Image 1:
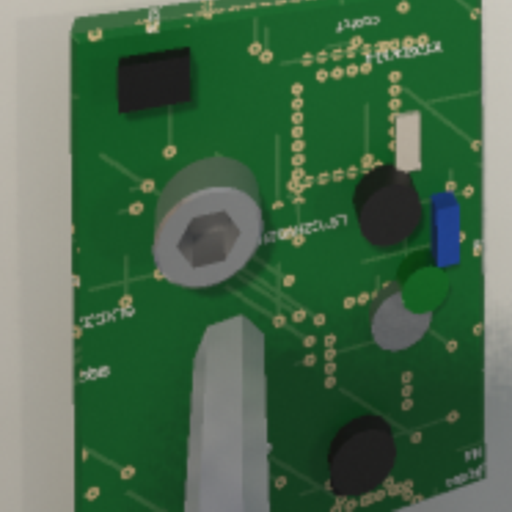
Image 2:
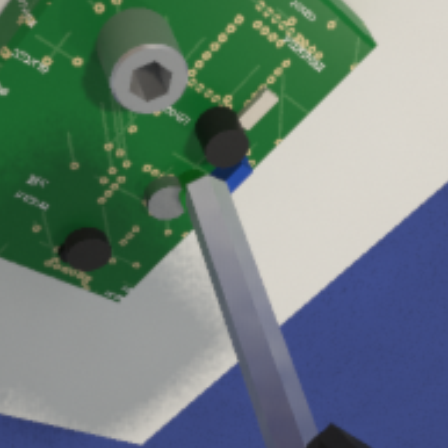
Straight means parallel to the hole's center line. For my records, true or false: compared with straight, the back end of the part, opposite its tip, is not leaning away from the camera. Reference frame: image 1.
False
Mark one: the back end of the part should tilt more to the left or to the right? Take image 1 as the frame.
right
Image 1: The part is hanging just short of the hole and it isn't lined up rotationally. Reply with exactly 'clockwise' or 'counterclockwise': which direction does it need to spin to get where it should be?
clockwise
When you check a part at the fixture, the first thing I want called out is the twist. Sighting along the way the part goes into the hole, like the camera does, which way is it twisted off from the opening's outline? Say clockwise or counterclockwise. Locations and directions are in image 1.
counterclockwise
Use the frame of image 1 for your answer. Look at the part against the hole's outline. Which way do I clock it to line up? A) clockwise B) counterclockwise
A
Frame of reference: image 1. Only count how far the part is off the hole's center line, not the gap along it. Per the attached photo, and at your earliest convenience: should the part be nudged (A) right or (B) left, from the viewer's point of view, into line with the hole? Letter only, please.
B
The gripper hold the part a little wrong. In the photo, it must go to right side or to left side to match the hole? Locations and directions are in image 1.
Left side
